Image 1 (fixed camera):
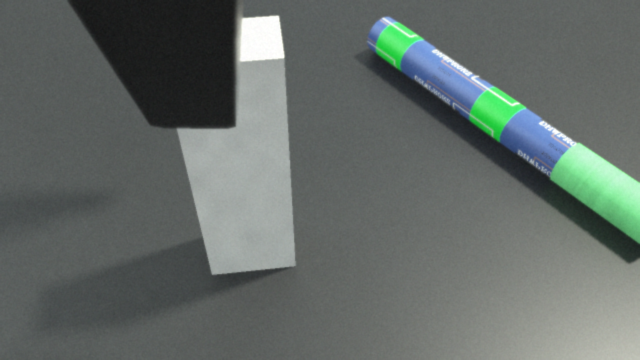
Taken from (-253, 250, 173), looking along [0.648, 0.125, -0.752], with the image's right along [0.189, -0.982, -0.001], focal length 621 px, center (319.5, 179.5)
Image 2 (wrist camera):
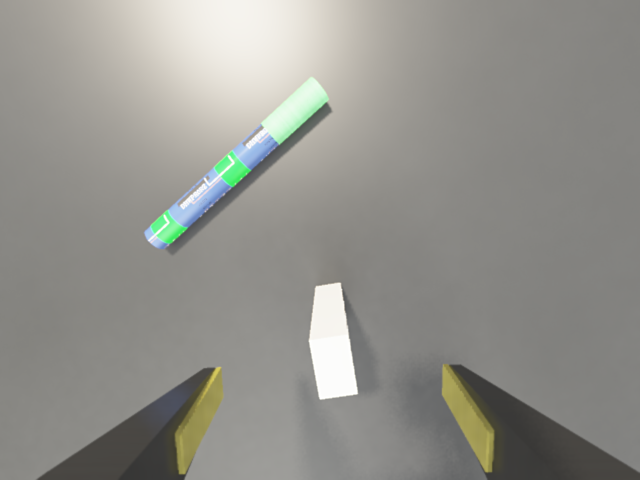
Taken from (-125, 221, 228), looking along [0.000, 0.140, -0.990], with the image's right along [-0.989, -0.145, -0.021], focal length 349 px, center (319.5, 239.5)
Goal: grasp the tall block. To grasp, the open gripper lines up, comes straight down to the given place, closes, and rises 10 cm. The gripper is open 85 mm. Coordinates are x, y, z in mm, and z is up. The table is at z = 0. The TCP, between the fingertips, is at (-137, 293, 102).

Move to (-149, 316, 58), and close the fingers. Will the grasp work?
No

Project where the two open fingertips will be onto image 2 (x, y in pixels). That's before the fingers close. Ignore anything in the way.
(265, 382) and (428, 380)

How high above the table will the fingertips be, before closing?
58 mm

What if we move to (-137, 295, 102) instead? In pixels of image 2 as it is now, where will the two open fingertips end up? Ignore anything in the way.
(222, 388) and (440, 385)
